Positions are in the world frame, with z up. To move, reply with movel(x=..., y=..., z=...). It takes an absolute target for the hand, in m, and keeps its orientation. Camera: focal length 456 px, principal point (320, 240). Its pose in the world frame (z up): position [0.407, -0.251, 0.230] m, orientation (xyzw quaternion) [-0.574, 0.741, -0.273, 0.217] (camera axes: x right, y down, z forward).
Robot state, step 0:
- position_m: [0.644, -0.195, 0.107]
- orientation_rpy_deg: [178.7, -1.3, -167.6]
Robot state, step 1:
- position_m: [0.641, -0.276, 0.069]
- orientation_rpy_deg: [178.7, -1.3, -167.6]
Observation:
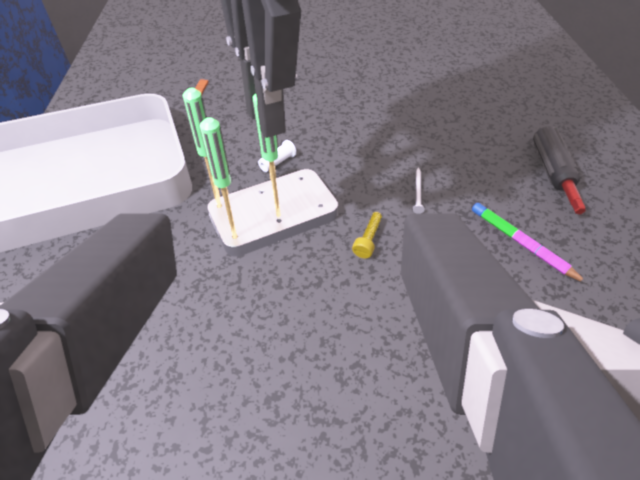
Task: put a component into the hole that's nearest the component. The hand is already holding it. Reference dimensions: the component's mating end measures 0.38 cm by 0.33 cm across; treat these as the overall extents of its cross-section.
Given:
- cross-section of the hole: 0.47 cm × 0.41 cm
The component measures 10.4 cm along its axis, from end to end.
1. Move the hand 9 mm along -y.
movel(x=0.641, y=-0.285, z=0.069)

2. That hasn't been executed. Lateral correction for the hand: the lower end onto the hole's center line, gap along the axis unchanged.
movel(x=0.641, y=-0.276, z=0.069)
